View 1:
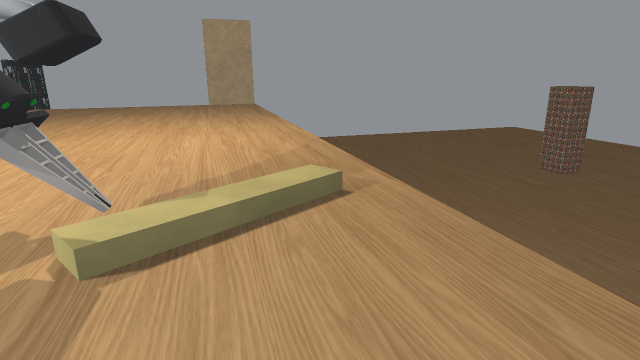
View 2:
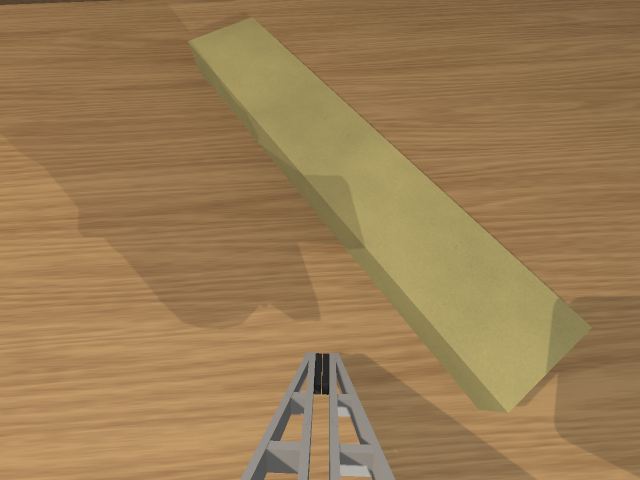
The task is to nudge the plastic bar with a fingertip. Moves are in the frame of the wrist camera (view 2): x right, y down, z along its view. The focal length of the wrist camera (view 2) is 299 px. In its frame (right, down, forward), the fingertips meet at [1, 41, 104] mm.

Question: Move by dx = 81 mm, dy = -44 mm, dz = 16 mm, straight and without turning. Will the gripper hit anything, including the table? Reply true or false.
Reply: true
